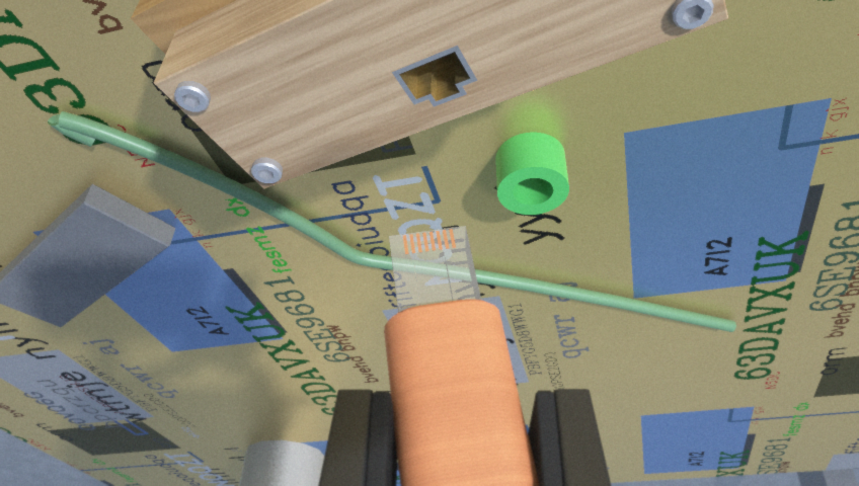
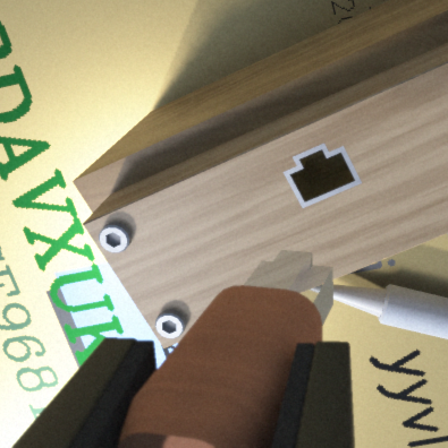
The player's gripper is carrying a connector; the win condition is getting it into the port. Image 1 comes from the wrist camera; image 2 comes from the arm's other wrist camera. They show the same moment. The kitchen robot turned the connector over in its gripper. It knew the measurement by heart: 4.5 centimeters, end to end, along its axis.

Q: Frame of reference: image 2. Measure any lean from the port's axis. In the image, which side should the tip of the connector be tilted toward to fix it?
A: Left
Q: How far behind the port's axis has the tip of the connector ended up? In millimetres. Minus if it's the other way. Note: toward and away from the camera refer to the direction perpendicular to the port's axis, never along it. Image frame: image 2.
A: 2
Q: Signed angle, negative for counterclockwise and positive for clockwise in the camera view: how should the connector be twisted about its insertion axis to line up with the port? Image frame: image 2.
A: -25°
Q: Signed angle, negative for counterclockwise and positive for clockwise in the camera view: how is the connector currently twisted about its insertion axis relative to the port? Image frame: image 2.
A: 25°
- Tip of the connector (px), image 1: (428, 242)
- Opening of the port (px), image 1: (434, 76)
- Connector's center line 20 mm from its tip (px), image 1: (447, 359)
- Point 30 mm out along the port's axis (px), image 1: (430, 191)
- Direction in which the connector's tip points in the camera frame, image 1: [-0.14, -0.79, 0.60]
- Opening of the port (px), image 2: (322, 177)
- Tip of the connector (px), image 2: (298, 281)
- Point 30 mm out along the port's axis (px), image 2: (306, 238)
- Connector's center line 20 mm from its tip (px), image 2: (256, 349)
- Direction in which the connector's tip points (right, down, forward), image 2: [0.18, -0.33, 0.93]
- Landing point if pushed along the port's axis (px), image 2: (322, 185)
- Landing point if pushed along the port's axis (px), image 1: (434, 68)
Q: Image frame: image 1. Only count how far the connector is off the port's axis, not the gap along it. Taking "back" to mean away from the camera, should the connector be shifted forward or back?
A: back
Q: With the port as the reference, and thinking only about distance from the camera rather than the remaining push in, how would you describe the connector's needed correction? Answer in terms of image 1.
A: Further from the camera
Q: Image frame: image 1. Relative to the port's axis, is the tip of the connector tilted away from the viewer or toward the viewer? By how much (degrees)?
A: 0°
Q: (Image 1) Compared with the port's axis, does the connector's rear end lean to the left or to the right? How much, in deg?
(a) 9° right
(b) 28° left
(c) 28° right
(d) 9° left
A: a
